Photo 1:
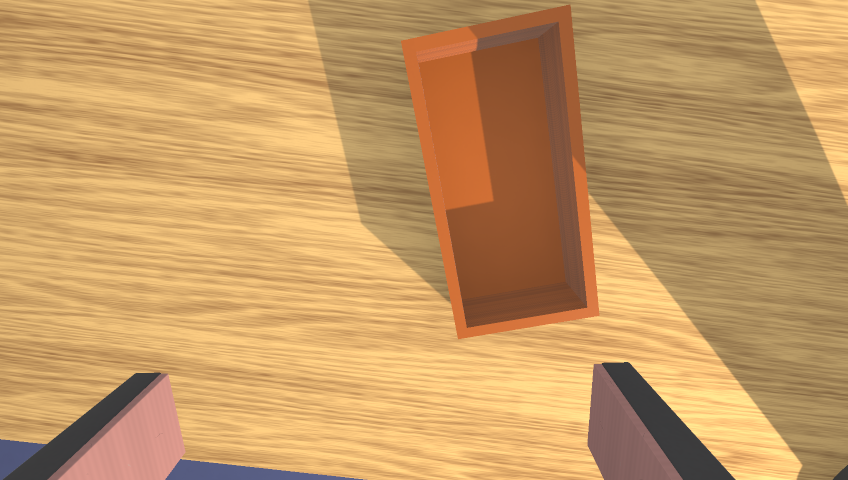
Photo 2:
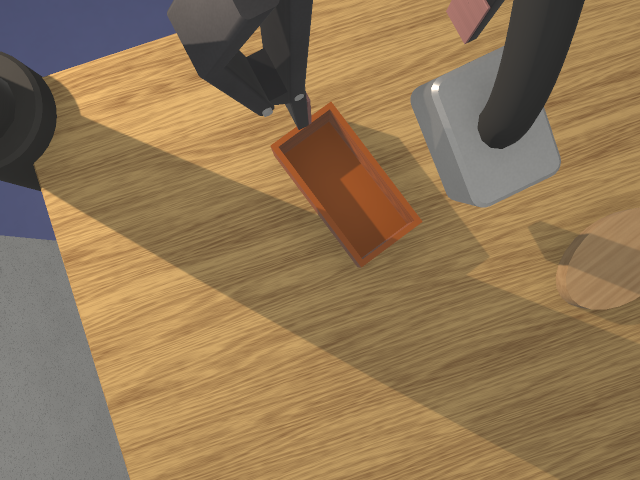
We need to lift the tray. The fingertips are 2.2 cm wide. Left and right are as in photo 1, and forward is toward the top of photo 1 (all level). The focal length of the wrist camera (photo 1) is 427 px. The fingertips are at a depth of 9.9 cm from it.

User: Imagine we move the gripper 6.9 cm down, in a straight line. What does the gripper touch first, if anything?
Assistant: The tray

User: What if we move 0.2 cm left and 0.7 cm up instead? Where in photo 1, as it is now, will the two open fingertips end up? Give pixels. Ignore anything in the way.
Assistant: (151, 435) and (594, 427)

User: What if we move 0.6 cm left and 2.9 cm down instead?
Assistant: (214, 349) and (534, 341)

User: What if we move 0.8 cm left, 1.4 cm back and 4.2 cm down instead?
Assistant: (232, 365) and (517, 359)

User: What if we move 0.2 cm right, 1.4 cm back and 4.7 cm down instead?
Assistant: (267, 359) and (542, 353)
